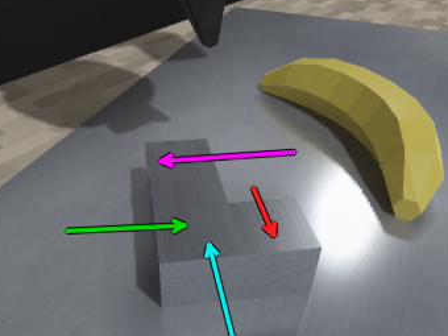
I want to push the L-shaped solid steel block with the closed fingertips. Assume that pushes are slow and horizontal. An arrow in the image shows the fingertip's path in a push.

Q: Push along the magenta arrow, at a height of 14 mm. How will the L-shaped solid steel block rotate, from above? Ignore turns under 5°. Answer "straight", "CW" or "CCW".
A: CCW
